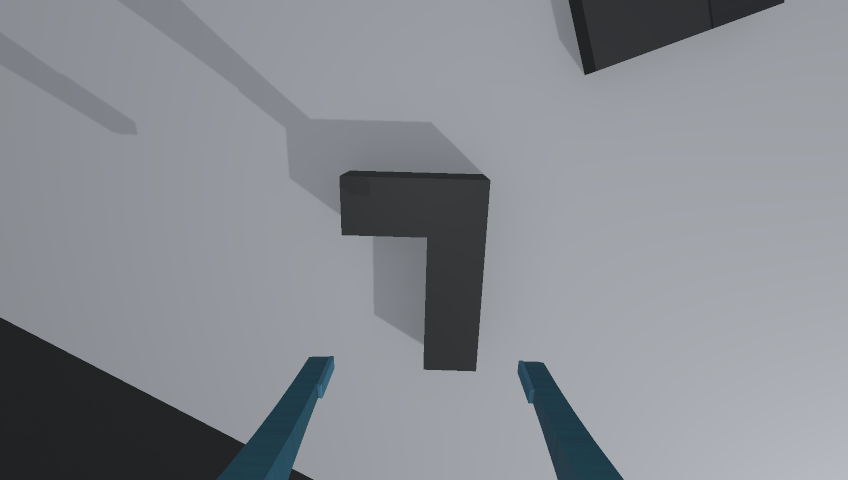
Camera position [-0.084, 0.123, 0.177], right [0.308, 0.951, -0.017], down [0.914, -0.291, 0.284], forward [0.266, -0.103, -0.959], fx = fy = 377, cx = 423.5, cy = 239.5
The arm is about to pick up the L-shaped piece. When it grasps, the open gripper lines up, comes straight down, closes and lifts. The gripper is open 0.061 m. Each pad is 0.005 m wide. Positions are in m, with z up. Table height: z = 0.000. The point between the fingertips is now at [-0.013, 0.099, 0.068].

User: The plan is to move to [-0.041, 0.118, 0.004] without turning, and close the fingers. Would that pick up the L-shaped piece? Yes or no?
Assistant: No
